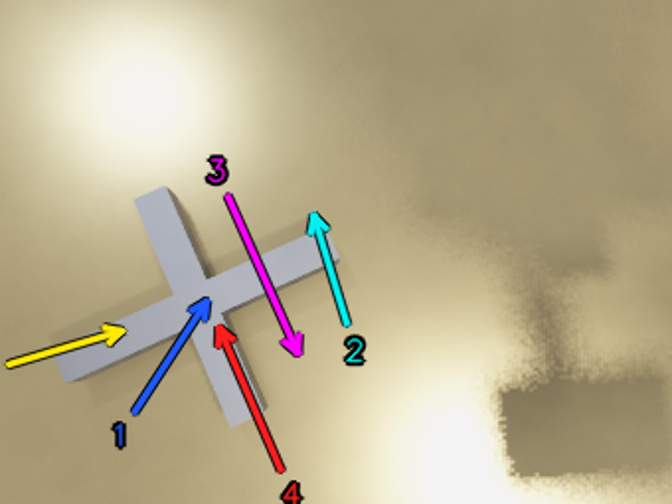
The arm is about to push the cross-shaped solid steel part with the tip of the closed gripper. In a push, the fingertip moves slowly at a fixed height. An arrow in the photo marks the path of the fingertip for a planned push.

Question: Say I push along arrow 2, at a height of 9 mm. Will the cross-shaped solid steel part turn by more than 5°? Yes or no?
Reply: Yes

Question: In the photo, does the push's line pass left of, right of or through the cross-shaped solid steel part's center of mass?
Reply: Right of it

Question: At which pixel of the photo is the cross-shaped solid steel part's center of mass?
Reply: [201, 305]

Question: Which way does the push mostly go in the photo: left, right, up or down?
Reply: up

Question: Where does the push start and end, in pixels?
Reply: From [346, 323] to [313, 215]
